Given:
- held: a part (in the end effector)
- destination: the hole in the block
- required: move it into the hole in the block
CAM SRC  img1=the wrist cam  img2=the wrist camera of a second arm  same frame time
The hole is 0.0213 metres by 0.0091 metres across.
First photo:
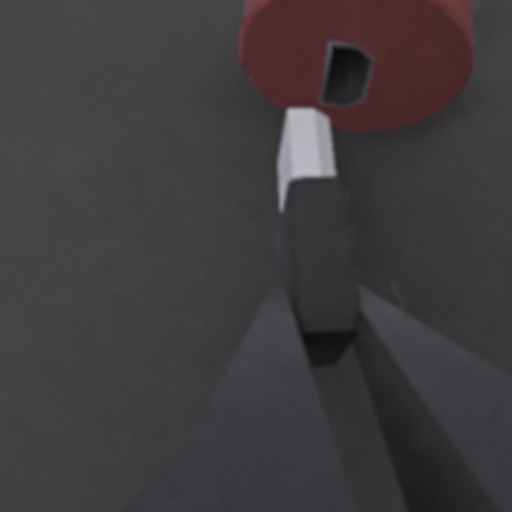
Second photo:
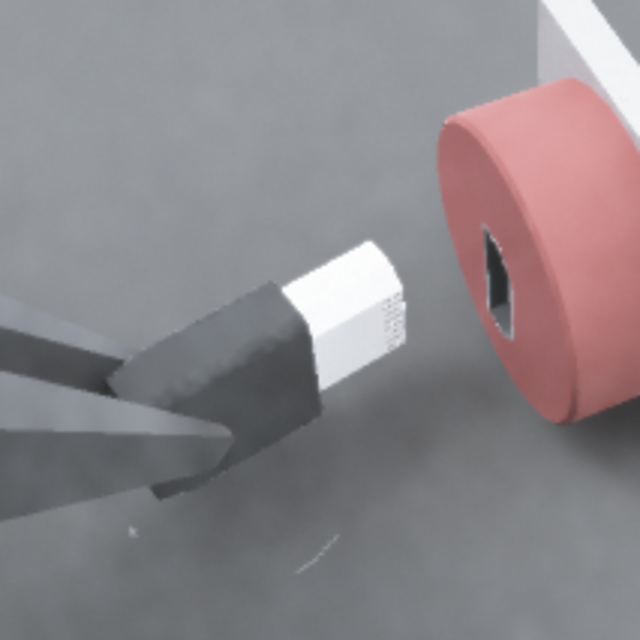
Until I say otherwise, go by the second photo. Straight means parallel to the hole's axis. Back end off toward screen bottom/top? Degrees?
Toward screen bottom, 9°
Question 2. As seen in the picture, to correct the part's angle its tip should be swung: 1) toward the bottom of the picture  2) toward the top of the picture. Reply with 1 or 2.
1
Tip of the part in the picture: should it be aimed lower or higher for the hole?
lower
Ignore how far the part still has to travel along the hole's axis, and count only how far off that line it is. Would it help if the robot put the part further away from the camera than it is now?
No
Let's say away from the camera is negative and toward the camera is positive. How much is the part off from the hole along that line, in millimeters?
-6.6 mm
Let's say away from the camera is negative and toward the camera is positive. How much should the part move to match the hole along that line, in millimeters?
+6.6 mm
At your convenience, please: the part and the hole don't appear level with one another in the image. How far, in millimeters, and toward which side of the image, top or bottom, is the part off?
Toward the top, 4.9 mm
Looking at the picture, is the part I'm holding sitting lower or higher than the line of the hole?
higher
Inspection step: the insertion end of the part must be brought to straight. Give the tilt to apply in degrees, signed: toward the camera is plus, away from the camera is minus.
8°
